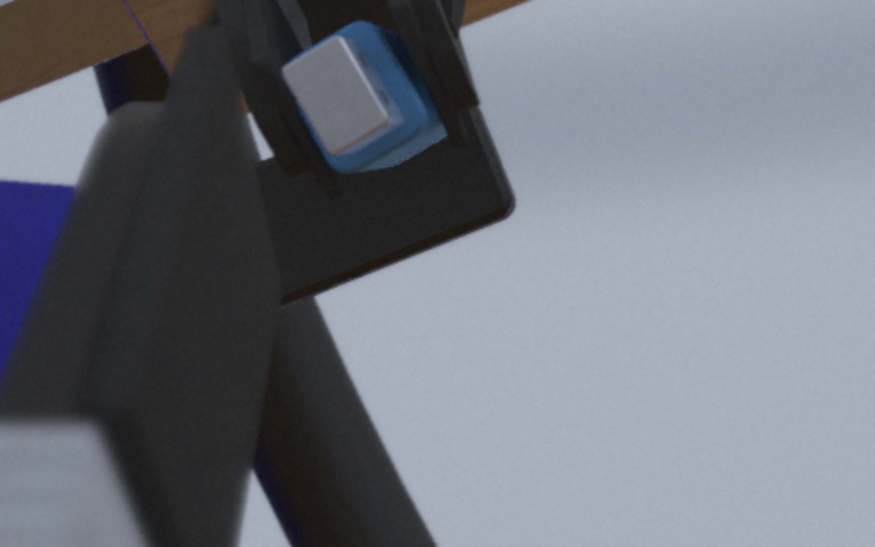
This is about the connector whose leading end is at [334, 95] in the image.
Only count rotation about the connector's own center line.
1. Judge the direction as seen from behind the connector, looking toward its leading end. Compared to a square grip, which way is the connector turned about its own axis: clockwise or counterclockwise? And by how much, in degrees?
9 deg clockwise
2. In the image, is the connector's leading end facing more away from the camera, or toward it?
Toward
